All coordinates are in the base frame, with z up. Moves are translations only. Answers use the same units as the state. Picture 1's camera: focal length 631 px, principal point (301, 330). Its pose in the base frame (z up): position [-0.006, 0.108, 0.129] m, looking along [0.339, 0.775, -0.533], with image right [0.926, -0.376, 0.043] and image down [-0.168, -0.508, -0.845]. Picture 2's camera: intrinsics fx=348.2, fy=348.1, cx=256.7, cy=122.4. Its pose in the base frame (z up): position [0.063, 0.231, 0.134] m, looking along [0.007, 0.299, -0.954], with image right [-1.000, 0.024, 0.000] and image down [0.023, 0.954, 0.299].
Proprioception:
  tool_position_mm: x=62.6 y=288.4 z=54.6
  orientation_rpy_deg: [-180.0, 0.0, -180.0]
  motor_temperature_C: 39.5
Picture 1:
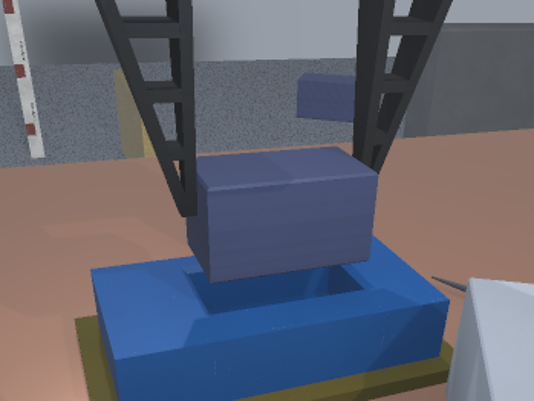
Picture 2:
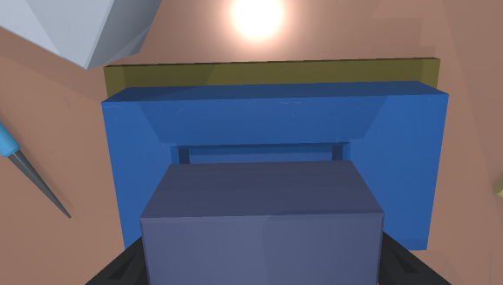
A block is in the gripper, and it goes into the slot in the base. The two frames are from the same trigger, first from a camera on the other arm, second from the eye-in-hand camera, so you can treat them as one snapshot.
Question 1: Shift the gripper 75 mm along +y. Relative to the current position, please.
x=0.0 y=75.0 z=0.0
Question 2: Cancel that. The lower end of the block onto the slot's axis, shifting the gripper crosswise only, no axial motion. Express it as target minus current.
x=-0.1 y=0.3 z=0.0
